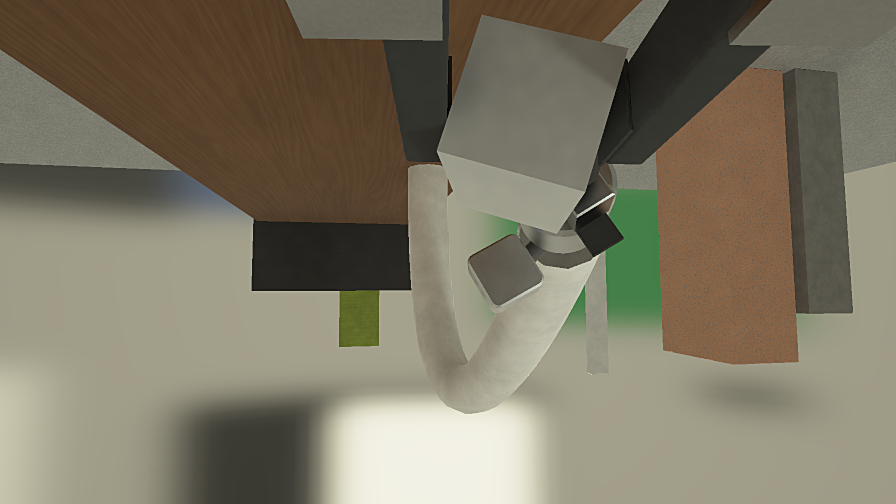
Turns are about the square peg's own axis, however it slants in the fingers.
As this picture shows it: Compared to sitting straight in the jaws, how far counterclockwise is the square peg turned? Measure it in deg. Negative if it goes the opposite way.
-17
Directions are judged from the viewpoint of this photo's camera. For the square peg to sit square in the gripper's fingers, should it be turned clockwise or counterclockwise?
Counterclockwise
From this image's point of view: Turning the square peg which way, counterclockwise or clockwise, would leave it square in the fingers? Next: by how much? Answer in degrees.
Counterclockwise, 17°
